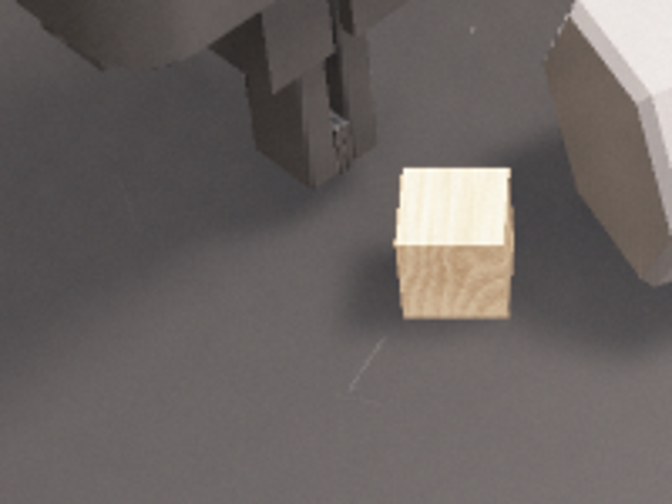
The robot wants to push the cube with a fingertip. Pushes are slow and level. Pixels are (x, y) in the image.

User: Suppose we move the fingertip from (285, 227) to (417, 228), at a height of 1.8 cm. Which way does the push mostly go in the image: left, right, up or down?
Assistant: right

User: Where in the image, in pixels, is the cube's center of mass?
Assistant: (456, 242)

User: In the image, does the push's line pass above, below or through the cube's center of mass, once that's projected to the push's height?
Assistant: Through it

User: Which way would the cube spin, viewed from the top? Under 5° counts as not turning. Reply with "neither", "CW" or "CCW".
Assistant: neither
